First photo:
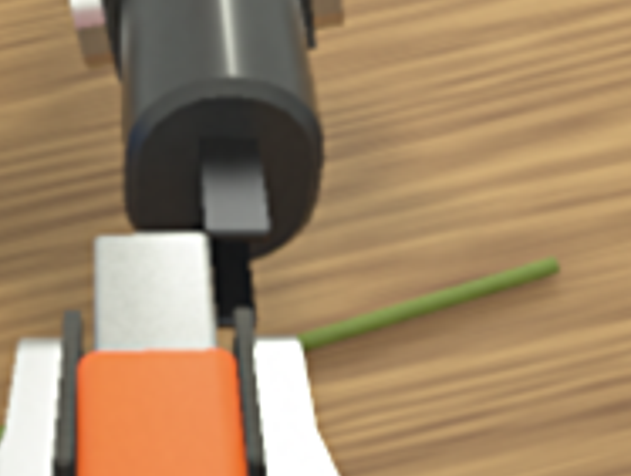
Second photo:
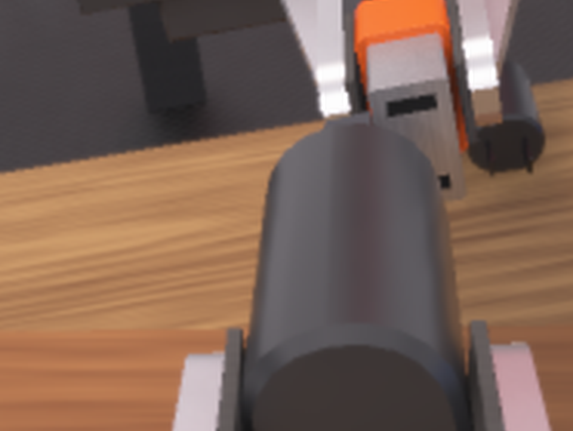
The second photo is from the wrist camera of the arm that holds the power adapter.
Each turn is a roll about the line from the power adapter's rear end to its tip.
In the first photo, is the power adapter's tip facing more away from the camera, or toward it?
toward

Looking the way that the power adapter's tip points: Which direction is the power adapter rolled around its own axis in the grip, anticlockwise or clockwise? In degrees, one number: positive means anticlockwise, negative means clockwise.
12

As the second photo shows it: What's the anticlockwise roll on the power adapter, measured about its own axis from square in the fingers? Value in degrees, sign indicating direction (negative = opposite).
12
